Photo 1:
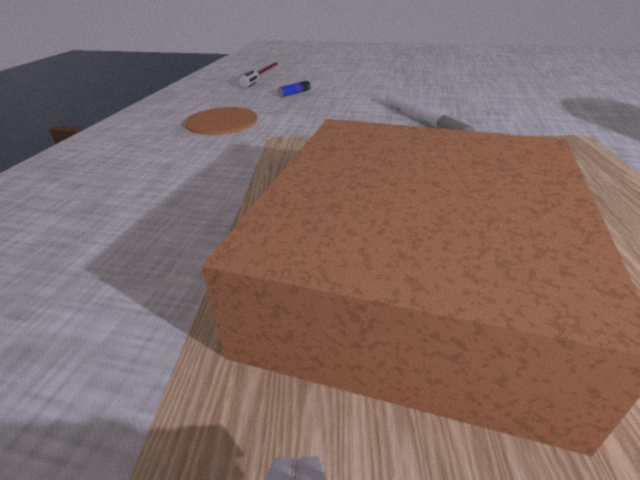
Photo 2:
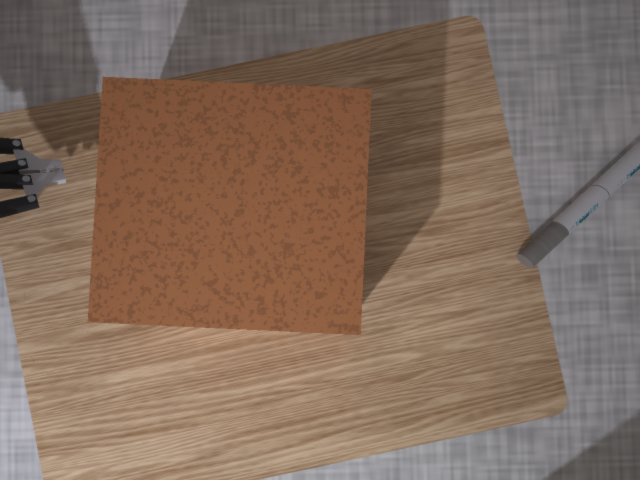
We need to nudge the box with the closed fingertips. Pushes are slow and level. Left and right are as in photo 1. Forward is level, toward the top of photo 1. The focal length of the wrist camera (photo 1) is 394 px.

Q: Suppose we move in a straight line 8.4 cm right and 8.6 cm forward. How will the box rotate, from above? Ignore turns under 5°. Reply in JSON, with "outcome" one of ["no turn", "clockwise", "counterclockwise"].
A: {"outcome": "counterclockwise"}

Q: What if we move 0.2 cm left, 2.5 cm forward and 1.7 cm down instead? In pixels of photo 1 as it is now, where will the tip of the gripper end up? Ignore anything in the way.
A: (298, 425)

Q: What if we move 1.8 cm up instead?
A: (293, 444)
